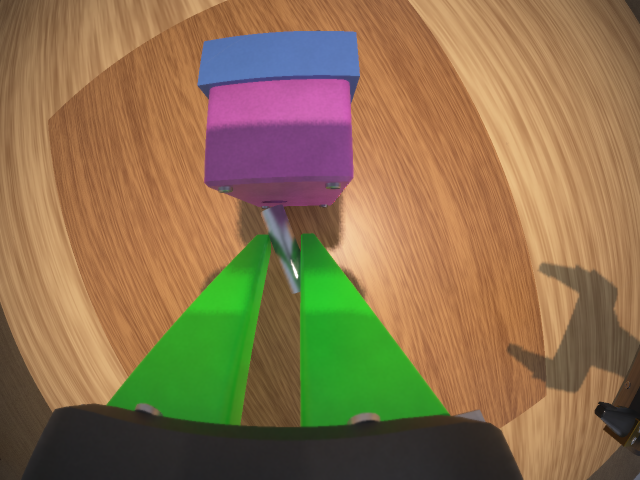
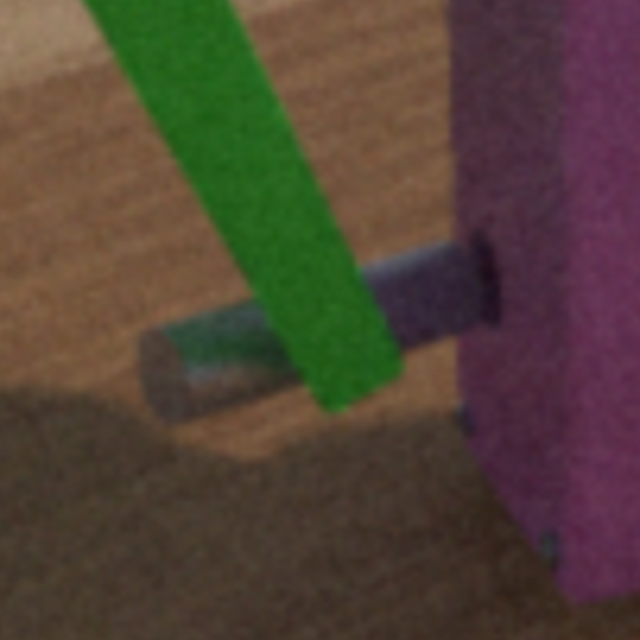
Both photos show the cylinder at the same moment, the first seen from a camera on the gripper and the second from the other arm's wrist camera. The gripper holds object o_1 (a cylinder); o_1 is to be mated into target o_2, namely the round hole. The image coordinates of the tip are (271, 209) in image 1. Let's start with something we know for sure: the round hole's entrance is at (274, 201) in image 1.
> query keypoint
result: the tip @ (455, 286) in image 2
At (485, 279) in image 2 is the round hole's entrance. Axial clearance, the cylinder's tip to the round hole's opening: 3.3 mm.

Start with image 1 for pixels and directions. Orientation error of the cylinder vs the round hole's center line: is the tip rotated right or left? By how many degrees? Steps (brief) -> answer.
Tip at (271, 209)
30 mm back along its center line: (295, 270)
If it were straight, that would be at (273, 273)
The difference has a component of 21.6 px right
At about 2.16 px/mm, that's 21.6 / 2.16 = 10.0 mm
Its tail end leans asin(10.0 / 30) = 19° that way, so its tip points left
=> left, 19 deg

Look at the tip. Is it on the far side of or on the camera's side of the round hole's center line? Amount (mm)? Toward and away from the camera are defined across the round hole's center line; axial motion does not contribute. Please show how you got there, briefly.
Image 1: tip at (271, 209), round hole at (274, 201)
Image 2: tip at (455, 286), round hole at (485, 279)
Let g be the gap along the axis, d the offset away from image 1's camera, and s the offset to the right in image 1
s ≈ -1.4 mm
In image 1 it looks 3.4 mm out along the axis: 1.0 g + 0.1 d = 3.4
In image 2 it looks 0.2 mm across the axis (down is positive): 0.82 d + 0.58 s = 0.2
Solving: g = 3.3 mm, d = 1.2 mm
=> far side, 1.2 mm

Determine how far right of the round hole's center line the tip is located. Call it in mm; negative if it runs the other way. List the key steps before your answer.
Tip at (271, 209), round hole at (274, 201)
Gap along the axis ≈ 3.3 mm
Pushed straight in, it lands at (271, 202)
Its miss has a component of 2.9 px left
Scale that way ≈ 2.17 px/mm
Offset = 2.9 / 2.17 = 1.3 mm
=> -1.3

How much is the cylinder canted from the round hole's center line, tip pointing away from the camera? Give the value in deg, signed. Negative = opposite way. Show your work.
If it were straight, the cylinder would be seen about 86° from end-on
It's seen about 80° from end-on
Its tail end leans 86 - 80 = 6° towards the camera, so its tip points away from the camera
=> 6
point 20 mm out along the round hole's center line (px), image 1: (275, 245)
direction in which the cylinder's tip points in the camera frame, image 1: [-0.36, -0.93, -0.03]
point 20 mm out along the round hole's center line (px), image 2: (317, 308)
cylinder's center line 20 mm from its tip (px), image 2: (312, 331)
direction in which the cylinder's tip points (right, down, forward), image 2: [0.75, -0.20, 0.63]
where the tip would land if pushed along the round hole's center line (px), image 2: (481, 282)
